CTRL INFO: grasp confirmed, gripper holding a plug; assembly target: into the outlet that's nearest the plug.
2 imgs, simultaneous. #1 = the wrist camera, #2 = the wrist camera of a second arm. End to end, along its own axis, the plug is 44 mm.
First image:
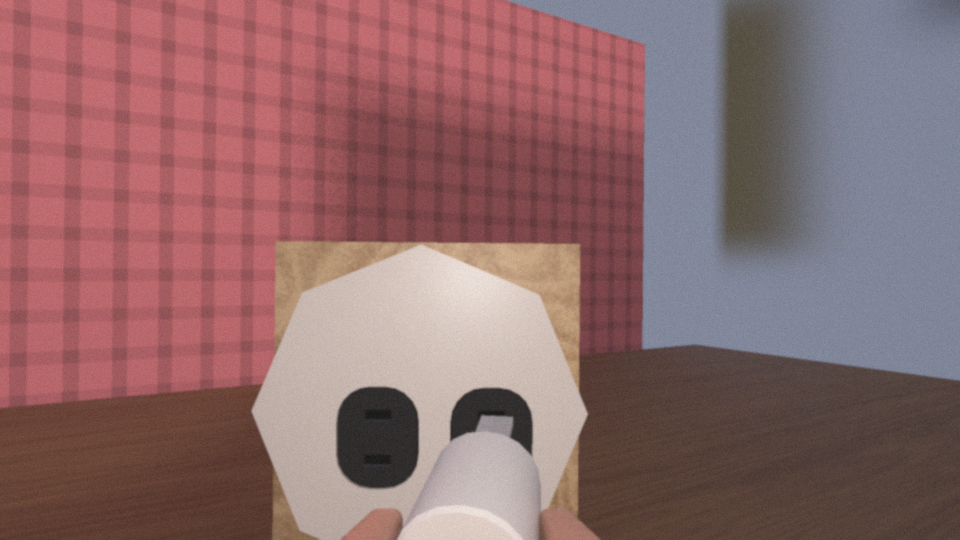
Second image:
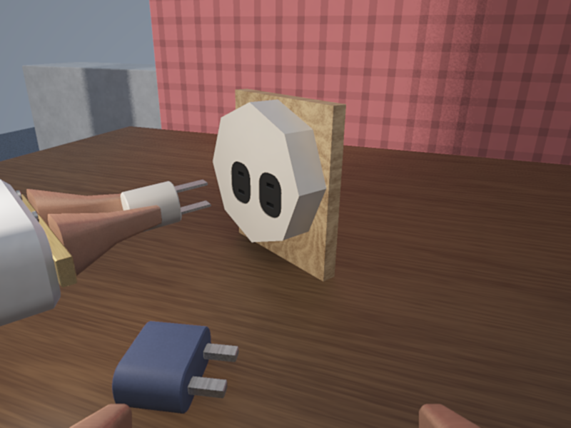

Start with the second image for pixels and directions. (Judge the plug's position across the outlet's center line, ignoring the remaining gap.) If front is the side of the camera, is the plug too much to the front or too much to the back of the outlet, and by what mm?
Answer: Too much to the front, 4 mm.
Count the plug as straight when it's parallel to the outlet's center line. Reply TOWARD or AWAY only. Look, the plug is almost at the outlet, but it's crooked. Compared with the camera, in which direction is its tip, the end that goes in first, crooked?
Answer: TOWARD
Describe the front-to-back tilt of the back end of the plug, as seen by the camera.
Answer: Leaning away from the camera
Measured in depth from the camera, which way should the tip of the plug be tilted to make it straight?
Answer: Away from the camera
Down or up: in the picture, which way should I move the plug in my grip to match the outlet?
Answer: down
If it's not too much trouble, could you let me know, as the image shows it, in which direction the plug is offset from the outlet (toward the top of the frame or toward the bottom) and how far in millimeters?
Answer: Toward the top of the frame, 10 mm
